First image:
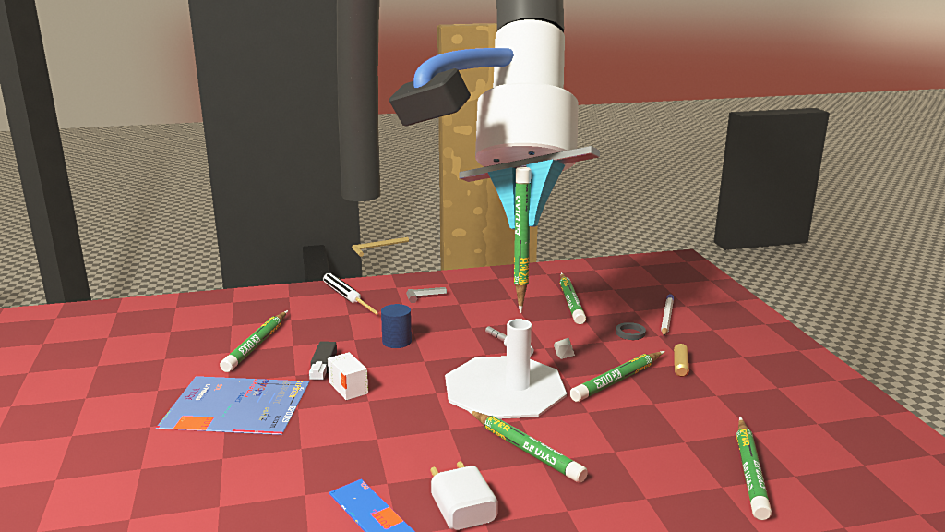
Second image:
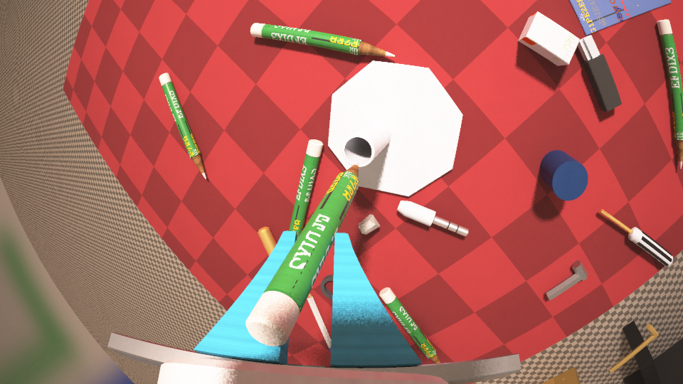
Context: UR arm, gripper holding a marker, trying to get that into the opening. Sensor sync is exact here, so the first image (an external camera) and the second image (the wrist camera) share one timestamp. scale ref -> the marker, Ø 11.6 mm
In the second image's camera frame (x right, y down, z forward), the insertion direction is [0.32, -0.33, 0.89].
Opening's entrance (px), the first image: (519, 324)
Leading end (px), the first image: (520, 313)
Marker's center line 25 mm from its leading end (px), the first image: (521, 283)
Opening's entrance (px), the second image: (357, 151)
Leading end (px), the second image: (357, 163)
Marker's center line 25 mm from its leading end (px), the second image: (347, 182)
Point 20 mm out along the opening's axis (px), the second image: (347, 159)
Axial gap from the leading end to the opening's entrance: 7 mm
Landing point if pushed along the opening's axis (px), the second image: (361, 160)
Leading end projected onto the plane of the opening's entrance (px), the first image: (520, 321)
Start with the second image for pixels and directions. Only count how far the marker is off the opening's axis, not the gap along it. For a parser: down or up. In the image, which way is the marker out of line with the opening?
down
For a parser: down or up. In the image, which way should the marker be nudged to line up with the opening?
up
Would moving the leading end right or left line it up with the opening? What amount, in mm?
2 mm left
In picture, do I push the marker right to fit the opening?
No
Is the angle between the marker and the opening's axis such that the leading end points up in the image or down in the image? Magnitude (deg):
6 deg up
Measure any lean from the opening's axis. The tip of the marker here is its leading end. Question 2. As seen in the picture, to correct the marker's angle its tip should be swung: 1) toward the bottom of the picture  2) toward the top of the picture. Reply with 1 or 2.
1
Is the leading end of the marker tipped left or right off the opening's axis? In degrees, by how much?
4 deg left
